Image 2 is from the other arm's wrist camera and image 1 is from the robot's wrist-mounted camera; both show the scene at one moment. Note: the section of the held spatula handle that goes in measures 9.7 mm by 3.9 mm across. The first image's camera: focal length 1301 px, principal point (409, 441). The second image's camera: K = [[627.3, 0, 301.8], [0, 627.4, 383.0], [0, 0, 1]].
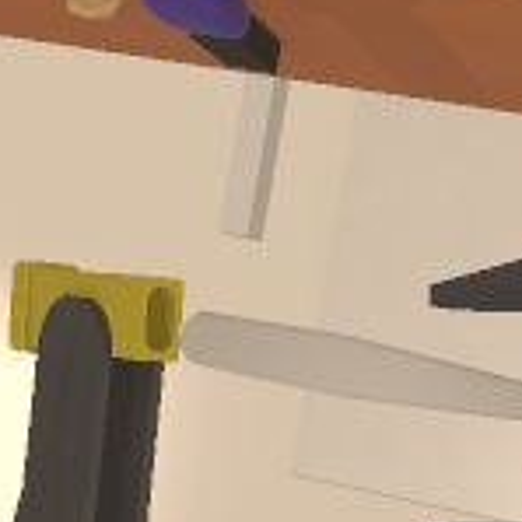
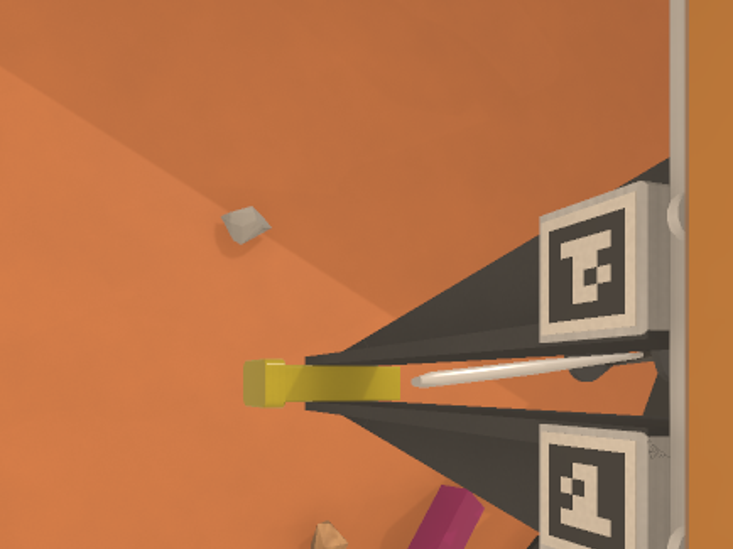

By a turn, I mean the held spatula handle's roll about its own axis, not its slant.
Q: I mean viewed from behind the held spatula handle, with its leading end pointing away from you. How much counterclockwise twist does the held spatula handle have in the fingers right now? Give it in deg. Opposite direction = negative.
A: -10
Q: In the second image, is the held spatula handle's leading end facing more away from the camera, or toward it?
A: Toward
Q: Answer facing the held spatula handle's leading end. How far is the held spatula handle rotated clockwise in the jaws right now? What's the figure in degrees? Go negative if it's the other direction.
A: -10
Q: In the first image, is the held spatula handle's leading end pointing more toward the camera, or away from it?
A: Away
